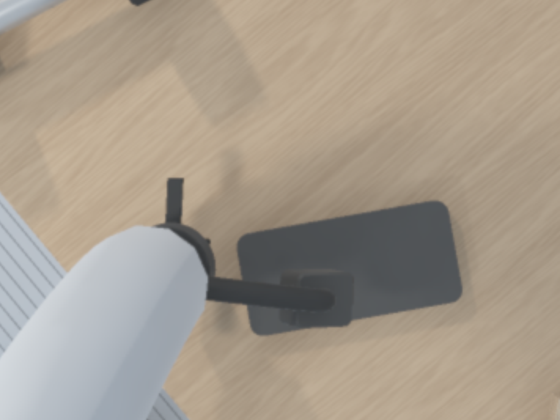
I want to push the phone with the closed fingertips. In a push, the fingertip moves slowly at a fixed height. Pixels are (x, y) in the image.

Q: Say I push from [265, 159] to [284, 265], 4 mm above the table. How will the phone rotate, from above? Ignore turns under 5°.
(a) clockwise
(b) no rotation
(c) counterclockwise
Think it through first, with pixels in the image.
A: In the image, it goes mostly down.
The center of mass is at [349, 267].
The push's line passes left of the center of mass.
Pushing down, left of the center of mass, turns it counterclockwise.
Answer: c
